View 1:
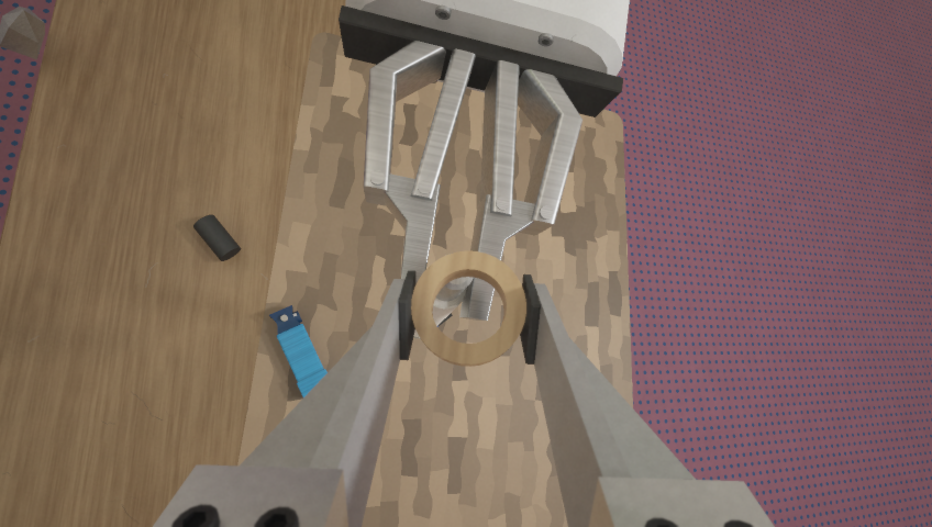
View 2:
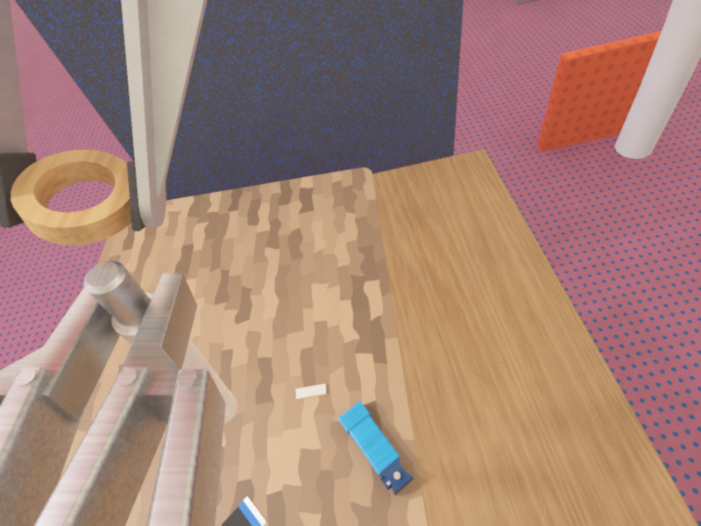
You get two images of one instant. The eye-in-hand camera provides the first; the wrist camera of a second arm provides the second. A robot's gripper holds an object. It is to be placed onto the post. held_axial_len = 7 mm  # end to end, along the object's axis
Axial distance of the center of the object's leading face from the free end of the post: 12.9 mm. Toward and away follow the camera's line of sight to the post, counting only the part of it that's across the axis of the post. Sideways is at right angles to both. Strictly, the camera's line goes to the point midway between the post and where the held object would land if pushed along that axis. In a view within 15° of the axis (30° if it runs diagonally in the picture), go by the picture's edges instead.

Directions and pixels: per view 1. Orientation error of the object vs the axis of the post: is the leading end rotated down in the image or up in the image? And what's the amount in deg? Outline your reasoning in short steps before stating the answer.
Leading end at (468, 311)
10 mm back along its center line: (469, 302)
If it were straight, that would be at (476, 304)
The difference has a component of 1.4 px up in the image
At about 4.24 px/mm, that's 1.4 / 4.24 = 0.3 mm
Its back end leans asin(0.3 / 10) = 2° that way, so its leading end points down in the image
=> down, 2°

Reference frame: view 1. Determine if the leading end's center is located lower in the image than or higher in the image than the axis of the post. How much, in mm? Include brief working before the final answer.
Leading end at (468, 311), post at (456, 270)
Gap along the axis ≈ 12.9 mm
Pushed straight on, it lands at (459, 318)
Its miss has a component of 47.8 px down in the image
Scale that way ≈ 3.44 px/mm
Offset = 47.8 / 3.44 = 13.9 mm
=> lower, 13.9 mm

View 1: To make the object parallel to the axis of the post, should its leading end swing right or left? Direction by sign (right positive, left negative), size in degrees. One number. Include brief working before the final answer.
Leading end at (468, 311)
10 mm back along its center line: (469, 302)
If it were straight, that would be at (476, 304)
The difference has a component of 7.3 px left
At about 4.2 px/mm, that's 7.3 / 4.2 = 1.7 mm
Its back end leans asin(1.7 / 10) = 10° that way, so its leading end points right
=> -10
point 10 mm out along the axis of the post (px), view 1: (462, 261)
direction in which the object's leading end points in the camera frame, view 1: [-0.02, 0.29, 0.96]
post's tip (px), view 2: (102, 274)
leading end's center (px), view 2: (85, 205)
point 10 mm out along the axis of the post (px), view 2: (82, 251)
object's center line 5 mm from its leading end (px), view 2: (78, 191)
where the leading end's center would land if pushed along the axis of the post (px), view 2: (109, 235)
